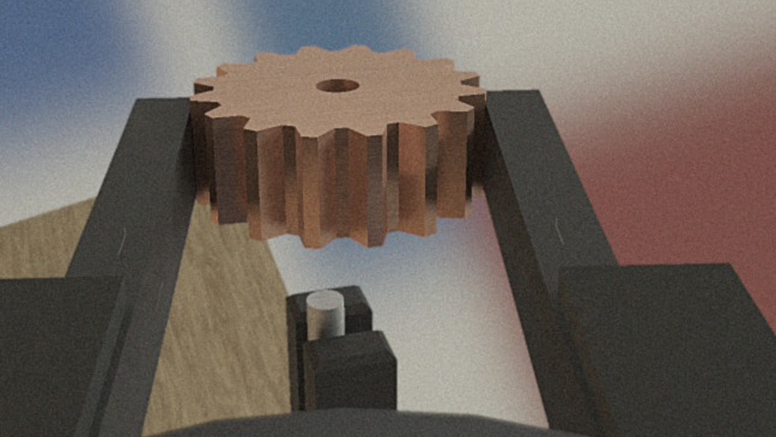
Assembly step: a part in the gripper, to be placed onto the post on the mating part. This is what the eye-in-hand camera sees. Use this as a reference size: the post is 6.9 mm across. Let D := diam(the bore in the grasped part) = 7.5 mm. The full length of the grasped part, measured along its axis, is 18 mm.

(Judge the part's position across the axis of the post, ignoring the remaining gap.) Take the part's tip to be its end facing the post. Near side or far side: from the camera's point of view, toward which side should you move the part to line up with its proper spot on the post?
Far side
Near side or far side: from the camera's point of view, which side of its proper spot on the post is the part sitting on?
Near side
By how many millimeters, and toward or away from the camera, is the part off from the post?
5.7 mm toward the camera.
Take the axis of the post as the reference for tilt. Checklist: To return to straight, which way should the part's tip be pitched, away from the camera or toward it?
The tip should be pitched 3° away from the camera.
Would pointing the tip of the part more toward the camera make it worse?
Yes
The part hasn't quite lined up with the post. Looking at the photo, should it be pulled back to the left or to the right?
It should be pulled back to the left.
